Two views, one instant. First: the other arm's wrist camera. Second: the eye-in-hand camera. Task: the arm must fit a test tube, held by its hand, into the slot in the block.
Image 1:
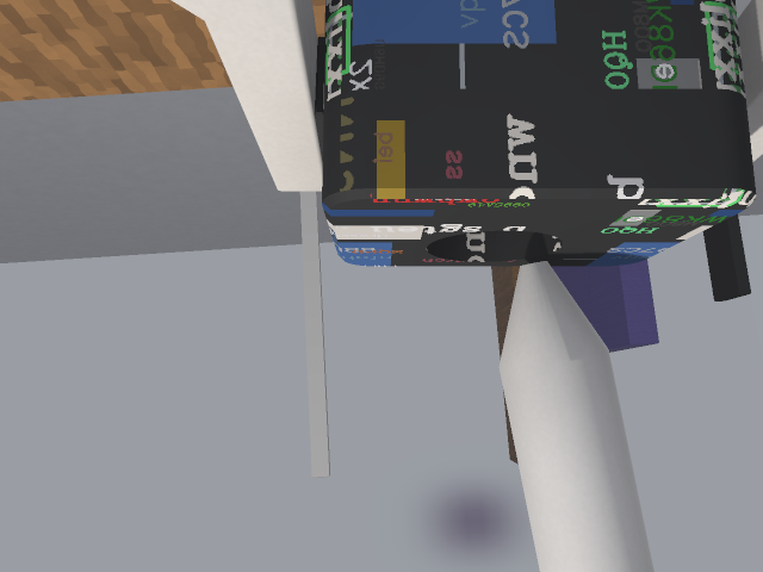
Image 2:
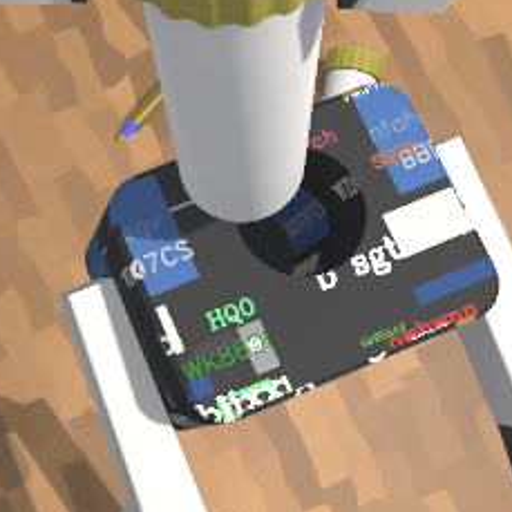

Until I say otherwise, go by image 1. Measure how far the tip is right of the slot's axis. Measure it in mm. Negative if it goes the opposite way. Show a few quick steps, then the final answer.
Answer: Tip at [533, 263], slot at [493, 247]
Gap along the axis ≈ 1.3 mm
Pushed straight in, it lands at [533, 256]
Its miss has a component of 39.4 px right
Scale that way ≈ 6.07 px/mm
Offset = 39.4 / 6.07 = 6.5 mm
So: 6.5
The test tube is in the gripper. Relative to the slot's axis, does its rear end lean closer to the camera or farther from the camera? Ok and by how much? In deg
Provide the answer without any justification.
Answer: 10° farther
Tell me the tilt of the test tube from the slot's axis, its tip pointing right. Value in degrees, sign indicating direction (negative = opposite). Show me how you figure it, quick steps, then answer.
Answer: Tip at [533, 263]
50 mm back along its center line: [591, 550]
If it were straight, that would be at [546, 570]
The difference has a component of 49.7 px right
At about 6.33 px/mm, that's 49.7 / 6.33 = 7.9 mm
Its rear end leans asin(7.9 / 50) = 9° that way, so its tip points left
So: -9
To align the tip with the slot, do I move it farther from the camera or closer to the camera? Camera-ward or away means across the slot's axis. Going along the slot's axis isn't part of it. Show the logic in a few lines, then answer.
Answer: Image 1: tip at [533, 263], slot at [493, 247]
Image 2: tip at [242, 193], slot at [300, 211]
Let g be the gap along the axis, d the offset away from image 1's camera, and s the offset to the right in image 1
s ≈ 6.5 mm
In image 1 it looks 3.0 mm out along the axis: 0.97 g + 0.23 d - 0.01 s = 3.0
In image 2 it looks -8.1 mm across the axis (down is positive): -1.0 d - 0.05 s = -8.1
Solving: g = 1.3 mm, d = 7.8 mm
So: Closer
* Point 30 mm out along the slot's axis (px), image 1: [499, 436]
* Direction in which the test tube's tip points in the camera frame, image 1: [-0.19, -0.98, 0.03]
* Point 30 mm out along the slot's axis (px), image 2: [359, 164]
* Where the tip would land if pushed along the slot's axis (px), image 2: [240, 195]
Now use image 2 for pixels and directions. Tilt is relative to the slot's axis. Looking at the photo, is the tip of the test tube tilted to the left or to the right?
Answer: To the right.
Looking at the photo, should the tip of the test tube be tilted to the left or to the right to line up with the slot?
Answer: To the left.
